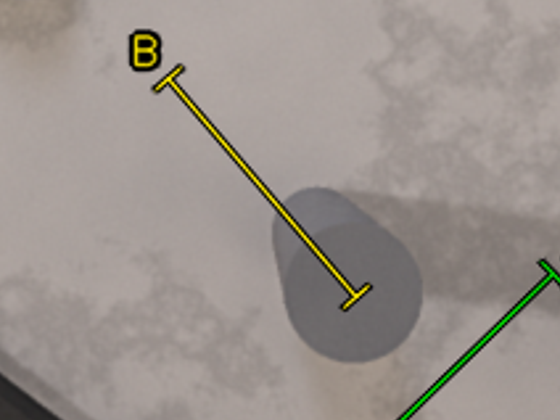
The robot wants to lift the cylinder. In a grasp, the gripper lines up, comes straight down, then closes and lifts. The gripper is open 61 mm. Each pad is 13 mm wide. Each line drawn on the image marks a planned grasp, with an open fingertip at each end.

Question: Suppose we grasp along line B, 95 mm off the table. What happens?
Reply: A finger hits the cylinder on the way in.
